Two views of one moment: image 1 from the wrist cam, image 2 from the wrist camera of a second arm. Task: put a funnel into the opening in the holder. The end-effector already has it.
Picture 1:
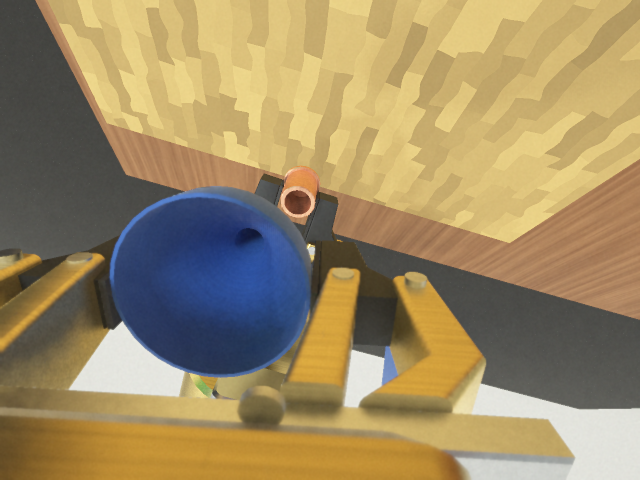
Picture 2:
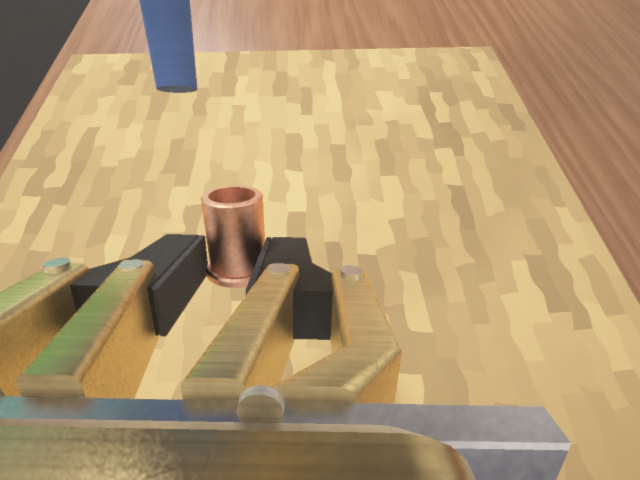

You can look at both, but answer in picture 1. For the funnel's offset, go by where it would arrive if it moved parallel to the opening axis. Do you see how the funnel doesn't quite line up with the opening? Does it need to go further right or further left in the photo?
It needs to go further right.

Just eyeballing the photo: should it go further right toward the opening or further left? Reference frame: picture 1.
It should go further right.

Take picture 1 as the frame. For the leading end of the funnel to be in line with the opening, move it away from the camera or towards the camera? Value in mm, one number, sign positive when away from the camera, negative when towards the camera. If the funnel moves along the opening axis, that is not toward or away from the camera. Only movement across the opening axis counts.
0.6

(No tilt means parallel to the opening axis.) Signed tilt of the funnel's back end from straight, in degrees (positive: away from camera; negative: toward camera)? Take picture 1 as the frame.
-14°

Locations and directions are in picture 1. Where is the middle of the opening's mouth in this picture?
[297, 202]

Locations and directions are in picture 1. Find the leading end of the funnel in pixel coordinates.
[266, 221]

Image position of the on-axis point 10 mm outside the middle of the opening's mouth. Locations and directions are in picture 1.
[295, 212]

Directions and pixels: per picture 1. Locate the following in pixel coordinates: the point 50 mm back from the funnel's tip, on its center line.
[229, 268]

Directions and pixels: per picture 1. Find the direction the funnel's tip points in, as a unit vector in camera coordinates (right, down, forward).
[0.03, -0.29, 0.96]

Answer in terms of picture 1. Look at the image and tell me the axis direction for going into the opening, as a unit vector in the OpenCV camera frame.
[0.04, -0.52, 0.85]

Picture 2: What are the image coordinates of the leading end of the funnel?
[177, 89]

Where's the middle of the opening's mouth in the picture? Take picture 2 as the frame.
[232, 194]

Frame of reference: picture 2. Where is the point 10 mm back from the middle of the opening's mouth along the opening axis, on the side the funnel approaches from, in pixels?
[228, 157]

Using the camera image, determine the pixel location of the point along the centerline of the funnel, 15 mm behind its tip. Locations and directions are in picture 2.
[167, 16]

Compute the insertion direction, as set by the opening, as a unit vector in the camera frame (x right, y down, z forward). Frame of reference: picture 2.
[-0.03, 0.88, 0.47]

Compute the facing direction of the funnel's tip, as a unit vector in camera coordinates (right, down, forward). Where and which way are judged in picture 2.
[0.04, 0.97, 0.25]

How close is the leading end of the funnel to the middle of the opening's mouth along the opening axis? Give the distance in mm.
25.3 mm

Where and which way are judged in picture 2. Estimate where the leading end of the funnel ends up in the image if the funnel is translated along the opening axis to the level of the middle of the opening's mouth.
[193, 193]

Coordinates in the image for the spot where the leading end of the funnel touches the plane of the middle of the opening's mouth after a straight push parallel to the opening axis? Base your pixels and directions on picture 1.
[275, 194]

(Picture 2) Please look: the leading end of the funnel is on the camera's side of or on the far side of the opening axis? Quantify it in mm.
Far side, 3.6 mm

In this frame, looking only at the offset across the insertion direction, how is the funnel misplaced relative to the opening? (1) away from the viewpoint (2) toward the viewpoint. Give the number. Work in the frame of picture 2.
1
